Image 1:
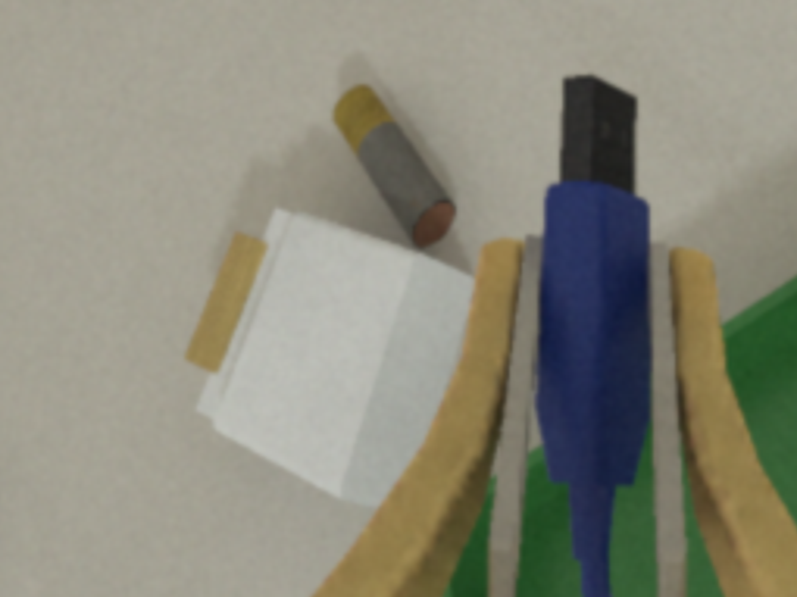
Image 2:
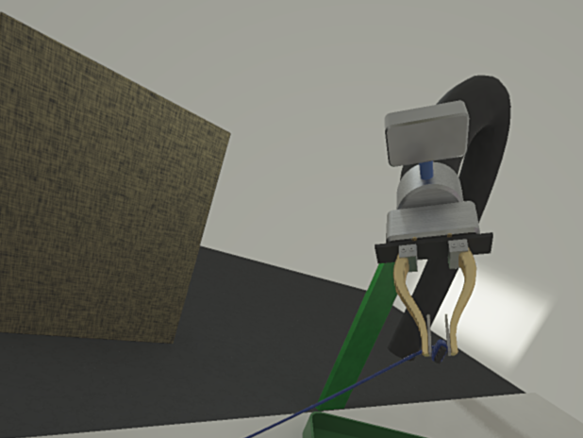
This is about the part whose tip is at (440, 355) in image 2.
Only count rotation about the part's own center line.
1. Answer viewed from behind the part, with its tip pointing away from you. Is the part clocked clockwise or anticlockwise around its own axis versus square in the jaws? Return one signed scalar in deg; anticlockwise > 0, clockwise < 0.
30
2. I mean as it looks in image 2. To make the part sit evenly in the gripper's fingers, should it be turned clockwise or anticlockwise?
anticlockwise
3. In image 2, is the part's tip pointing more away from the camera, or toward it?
toward
